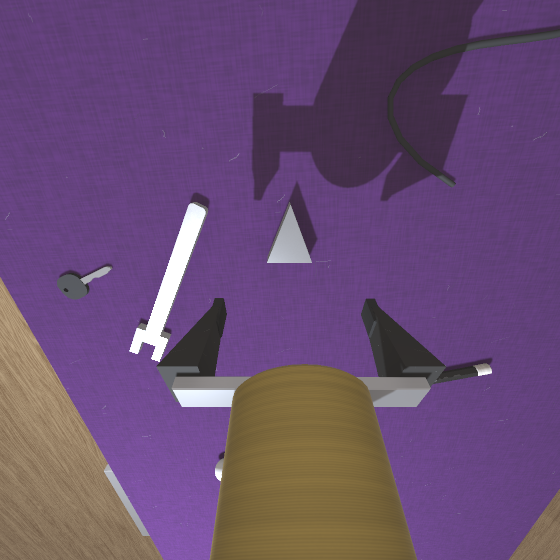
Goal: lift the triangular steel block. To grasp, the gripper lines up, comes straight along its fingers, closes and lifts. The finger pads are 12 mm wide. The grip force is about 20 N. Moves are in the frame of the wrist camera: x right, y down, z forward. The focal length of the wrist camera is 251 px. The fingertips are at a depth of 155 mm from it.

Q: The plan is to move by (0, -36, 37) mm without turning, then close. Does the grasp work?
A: No.
